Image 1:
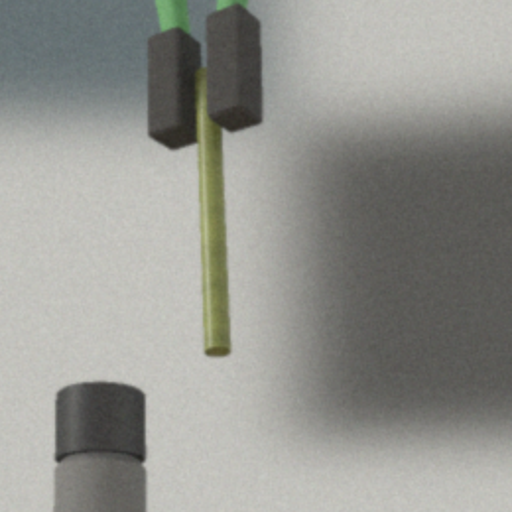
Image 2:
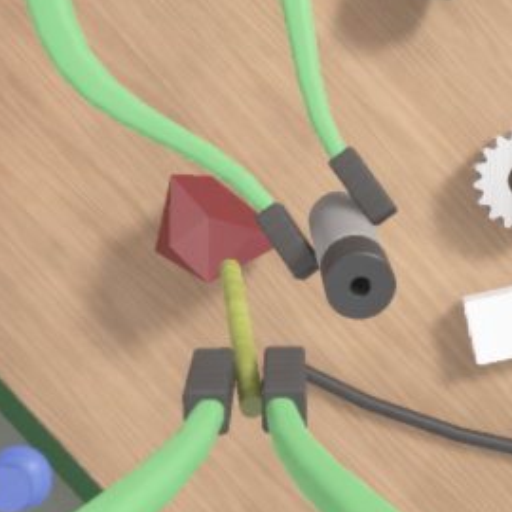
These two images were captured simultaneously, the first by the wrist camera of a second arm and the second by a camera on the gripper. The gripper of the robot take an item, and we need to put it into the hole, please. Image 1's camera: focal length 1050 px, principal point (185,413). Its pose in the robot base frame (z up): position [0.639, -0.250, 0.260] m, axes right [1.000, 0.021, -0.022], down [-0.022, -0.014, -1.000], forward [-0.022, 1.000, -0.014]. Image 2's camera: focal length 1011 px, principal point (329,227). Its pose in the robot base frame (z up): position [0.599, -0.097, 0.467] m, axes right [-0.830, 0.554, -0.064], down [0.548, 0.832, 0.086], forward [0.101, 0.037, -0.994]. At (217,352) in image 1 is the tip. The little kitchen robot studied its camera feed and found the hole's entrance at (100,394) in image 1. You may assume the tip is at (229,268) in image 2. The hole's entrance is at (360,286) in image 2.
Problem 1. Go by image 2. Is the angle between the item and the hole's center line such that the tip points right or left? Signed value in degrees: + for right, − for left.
-3
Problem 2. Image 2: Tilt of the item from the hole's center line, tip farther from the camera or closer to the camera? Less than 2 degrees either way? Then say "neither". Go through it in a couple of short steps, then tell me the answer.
If it were straight, the item would be seen about 21° from end-on
It's seen about 26° from end-on
Its tail end leans 26 - 21 = 5° farther from the camera, so its tip points closer to the camera
Answer: closer
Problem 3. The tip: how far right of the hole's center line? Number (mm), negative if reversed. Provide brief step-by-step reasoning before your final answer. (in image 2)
Tip at (229,268), hole at (360,286)
Gap along the axis ≈ 0.4 mm
Pushed straight in, it lands at (229,267)
Its miss has a component of 125.5 px left
Scale that way ≈ 4.91 px/mm
Offset = 125.5 / 4.91 = 25.6 mm
Answer: -25.6
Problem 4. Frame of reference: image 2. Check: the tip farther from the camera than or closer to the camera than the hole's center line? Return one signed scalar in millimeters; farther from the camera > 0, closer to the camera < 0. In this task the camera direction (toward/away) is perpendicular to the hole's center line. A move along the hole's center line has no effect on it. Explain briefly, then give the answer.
Image 2: tip at (229,268), hole at (360,286)
Image 1: tip at (217,352), hole at (100,394)
Let g be the gap along the axis, d the offset away from image 2's camera, and s the offset to the right in image 2
s ≈ -25.6 mm
In image 2 it looks -11.8 mm out along the axis: 0.39 g + 0.91 d + 0.14 s = -11.8
In image 1 it looks 6.4 mm out along the axis: 0.96 g - 0.25 d - 0.15 s = 6.4
Solving: g = 0.3 mm, d = -9.2 mm
Answer: -9.2
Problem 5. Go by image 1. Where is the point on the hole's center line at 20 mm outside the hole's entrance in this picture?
(101,282)
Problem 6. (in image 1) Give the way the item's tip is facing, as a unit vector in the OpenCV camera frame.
[0.02, 0.93, -0.37]
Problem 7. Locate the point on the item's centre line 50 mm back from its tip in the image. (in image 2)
(252,404)
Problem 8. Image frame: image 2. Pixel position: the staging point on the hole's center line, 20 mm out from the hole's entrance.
(373,326)
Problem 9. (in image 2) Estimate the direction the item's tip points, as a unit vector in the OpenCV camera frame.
[-0.16, -0.39, 0.91]
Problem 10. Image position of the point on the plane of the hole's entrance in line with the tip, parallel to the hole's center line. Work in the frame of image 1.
(217,354)
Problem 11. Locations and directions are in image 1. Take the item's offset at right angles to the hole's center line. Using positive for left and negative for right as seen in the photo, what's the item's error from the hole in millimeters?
-18.4 mm
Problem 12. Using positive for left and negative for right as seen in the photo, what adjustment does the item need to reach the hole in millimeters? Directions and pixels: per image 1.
+18.4 mm
